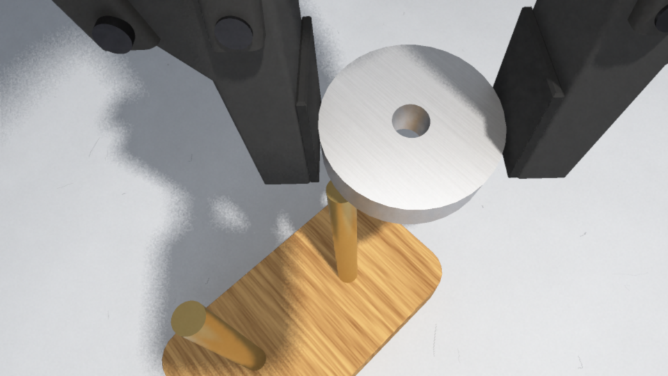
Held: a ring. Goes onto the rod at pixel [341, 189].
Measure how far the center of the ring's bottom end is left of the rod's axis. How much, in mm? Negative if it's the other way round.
-14.0
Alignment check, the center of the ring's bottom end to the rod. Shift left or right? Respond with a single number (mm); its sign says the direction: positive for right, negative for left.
-14.0
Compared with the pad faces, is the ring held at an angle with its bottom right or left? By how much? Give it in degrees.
left, 1°
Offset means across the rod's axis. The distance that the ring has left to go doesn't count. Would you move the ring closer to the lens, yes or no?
Yes
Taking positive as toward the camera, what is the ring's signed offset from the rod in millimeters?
-9.1 mm
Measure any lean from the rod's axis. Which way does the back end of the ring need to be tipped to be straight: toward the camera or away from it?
The back end needs to be tipped away from the camera.
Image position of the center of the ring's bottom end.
(404, 144)
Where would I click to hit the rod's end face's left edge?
(325, 188)
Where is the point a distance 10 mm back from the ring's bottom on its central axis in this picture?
(410, 122)
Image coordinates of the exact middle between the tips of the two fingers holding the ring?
(407, 138)
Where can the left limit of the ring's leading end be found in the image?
(322, 139)
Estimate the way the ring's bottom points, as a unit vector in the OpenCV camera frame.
[0.04, 0.35, 0.94]
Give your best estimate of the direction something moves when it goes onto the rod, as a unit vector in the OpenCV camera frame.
[0.05, 0.49, 0.87]
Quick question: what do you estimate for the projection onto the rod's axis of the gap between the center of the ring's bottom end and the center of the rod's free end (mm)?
6.3 mm
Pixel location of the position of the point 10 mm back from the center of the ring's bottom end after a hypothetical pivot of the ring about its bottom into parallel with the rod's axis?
(409, 116)
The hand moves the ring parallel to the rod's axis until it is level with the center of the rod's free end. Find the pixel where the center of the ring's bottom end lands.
(402, 159)
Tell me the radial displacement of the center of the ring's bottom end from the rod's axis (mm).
16.8 mm
